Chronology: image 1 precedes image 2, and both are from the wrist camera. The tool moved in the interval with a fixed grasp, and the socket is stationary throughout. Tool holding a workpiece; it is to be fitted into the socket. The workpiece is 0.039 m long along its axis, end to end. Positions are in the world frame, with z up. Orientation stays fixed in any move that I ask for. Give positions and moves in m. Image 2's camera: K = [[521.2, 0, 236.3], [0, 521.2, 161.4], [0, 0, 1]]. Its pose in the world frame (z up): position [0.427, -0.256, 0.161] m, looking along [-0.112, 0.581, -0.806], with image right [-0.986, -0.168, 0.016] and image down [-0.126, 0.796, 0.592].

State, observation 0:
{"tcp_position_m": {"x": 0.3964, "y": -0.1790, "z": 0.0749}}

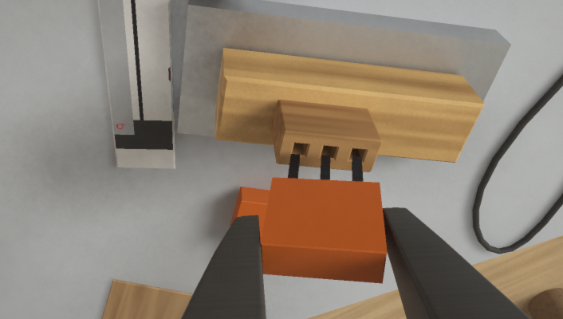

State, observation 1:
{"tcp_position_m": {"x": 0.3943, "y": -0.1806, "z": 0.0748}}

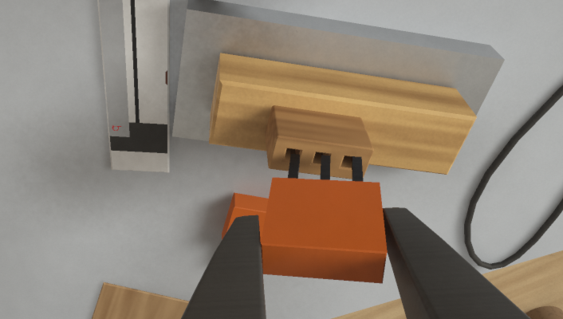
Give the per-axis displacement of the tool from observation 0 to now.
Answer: {"x": -0.0021, "y": -0.0016, "z": -0.0001}
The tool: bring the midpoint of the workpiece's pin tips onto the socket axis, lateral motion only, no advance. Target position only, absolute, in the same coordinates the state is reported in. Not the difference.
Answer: {"x": 0.3946, "y": -0.1784, "z": 0.0748}
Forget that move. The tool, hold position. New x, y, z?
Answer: {"x": 0.3943, "y": -0.1806, "z": 0.0748}
